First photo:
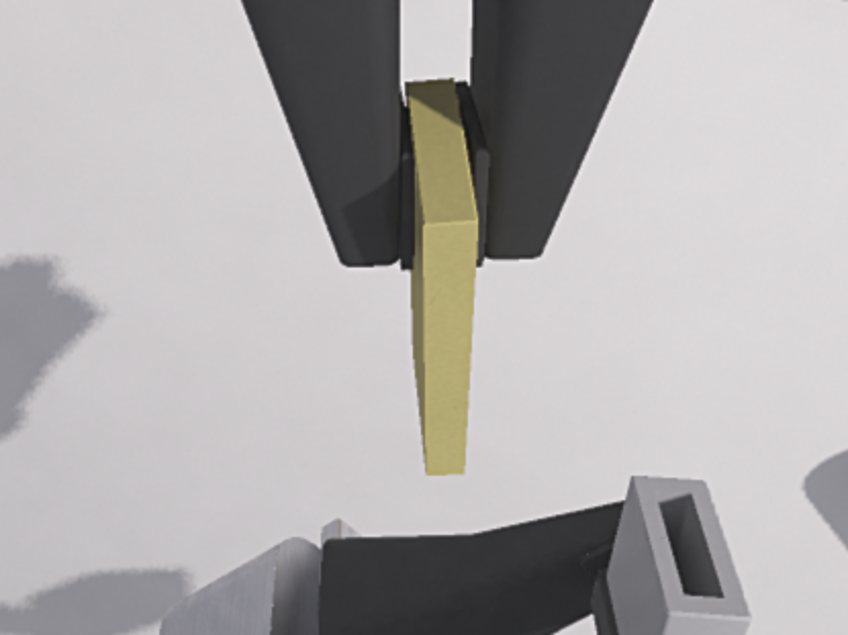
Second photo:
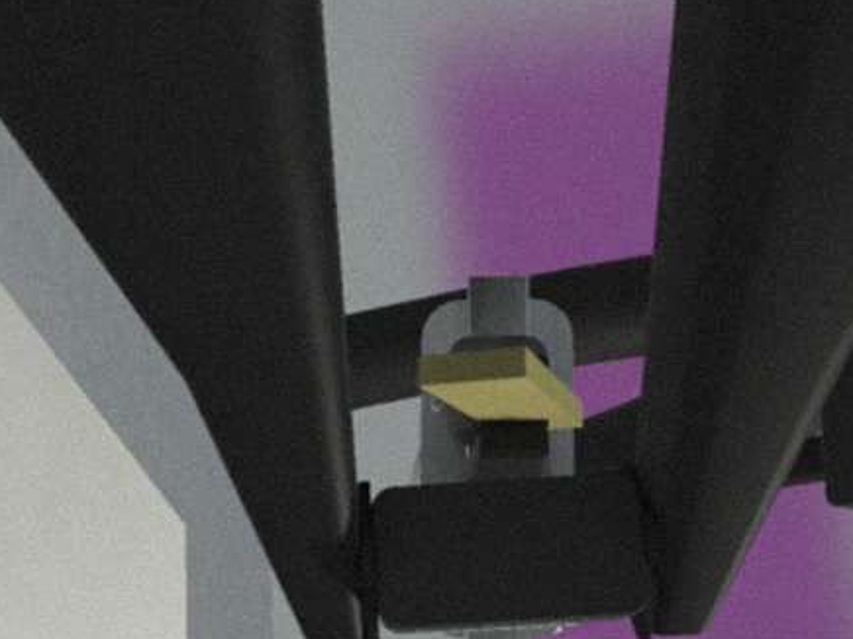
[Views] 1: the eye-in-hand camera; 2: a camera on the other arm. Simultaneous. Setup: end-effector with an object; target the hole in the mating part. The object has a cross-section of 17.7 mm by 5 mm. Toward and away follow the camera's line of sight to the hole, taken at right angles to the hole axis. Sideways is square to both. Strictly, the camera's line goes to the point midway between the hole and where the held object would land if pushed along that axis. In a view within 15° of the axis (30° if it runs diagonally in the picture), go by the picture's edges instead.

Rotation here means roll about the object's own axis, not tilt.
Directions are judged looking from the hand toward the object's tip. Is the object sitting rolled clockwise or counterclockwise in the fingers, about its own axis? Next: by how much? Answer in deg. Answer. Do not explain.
1° clockwise
